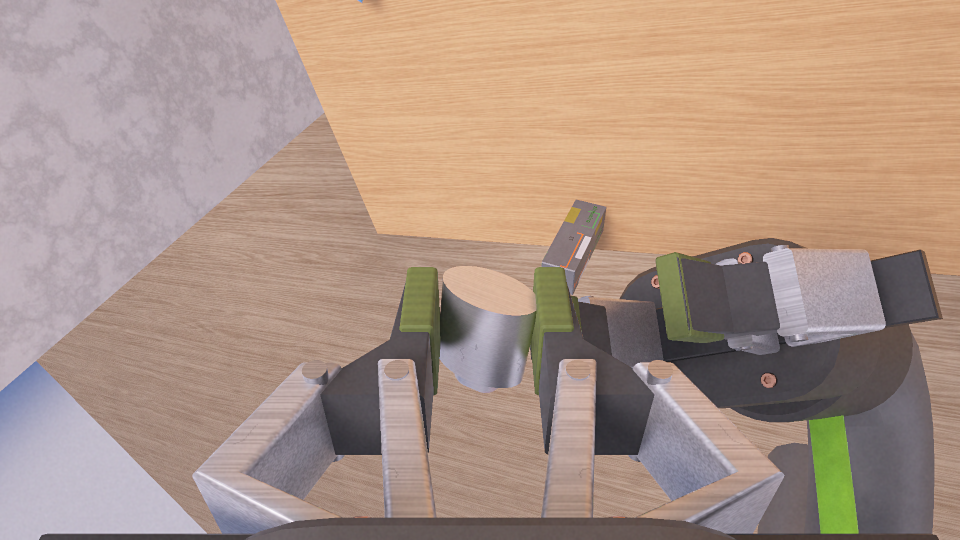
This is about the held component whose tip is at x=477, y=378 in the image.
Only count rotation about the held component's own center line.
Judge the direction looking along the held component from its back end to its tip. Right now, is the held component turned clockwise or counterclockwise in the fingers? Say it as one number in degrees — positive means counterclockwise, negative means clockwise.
-24
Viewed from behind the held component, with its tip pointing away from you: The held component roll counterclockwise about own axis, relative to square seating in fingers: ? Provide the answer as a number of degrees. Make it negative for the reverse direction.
-24
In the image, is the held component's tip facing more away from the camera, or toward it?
away
